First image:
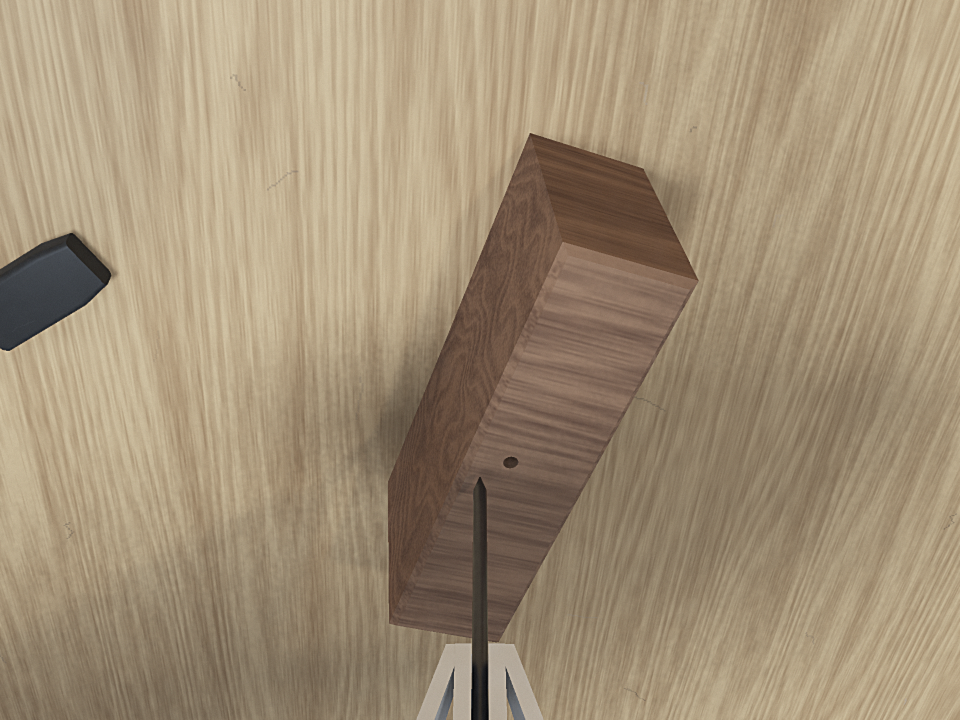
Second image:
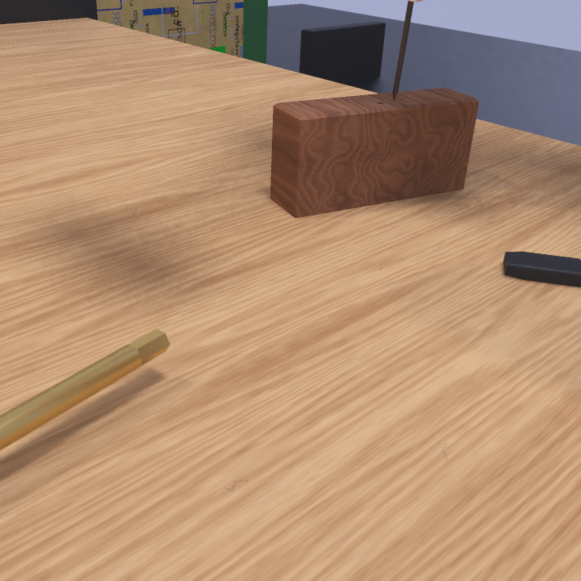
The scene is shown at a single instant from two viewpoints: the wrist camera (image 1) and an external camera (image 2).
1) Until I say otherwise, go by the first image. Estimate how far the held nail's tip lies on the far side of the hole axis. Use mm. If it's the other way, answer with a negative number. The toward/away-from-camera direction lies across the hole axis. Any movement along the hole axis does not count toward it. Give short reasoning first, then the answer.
The first image: tip at (479, 477), hole at (510, 462)
The second image: tip at (393, 100), hole at (380, 103)
Let g be the gap along the axis, d the offset away from the first image's camera, and s the offset to the right in the first image
s ≈ -5.5 mm
In the first image it looks 1.7 mm out along the axis: 0.67 g + 0.74 d + 0.02 s = 1.7
In the second image it looks 1.4 mm out along the axis: 0.97 g + 0.21 d + 0.11 s = 1.4
Solving: g = 1.9 mm, d = 0.7 mm
Answer: 0.7

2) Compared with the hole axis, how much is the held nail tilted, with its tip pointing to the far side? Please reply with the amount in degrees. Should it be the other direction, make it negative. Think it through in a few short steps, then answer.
Tip at (479, 477)
30 mm back along its center line: (479, 616)
If it were straight, that would be at (496, 619)
The difference has a component of 4.6 px to the near side
At about 4.58 px/mm, that's 4.6 / 4.58 = 1.0 mm
Its rear end leans asin(1.0 / 30) = 2° that way, so its tip points to the far side
Answer: 2

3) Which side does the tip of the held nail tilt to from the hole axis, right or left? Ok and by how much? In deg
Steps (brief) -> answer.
Tip at (479, 477)
30 mm back along its center line: (479, 616)
If it were straight, that would be at (496, 619)
The difference has a component of 16.1 px left
At about 6.97 px/mm, that's 16.1 / 6.97 = 2.3 mm
Its rear end leans asin(2.3 / 30) = 4° that way, so its tip points right
Answer: right, 4°

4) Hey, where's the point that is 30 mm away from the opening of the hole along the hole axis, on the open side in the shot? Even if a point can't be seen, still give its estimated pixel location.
(532, 600)

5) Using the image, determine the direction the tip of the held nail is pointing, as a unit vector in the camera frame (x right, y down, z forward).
[0.00, -0.57, 0.82]

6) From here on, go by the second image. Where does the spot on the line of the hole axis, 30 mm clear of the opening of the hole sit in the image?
(389, 25)

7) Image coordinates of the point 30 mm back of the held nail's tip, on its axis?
(407, 22)

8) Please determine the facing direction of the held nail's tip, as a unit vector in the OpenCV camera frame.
[-0.08, 0.83, 0.55]

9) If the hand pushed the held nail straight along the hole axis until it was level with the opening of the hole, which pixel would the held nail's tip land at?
(393, 105)

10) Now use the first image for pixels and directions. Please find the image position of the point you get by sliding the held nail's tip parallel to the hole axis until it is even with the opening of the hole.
(479, 469)

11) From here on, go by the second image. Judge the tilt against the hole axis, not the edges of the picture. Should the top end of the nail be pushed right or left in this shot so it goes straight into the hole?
Left.

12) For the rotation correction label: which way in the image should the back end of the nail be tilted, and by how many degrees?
Left, 3°
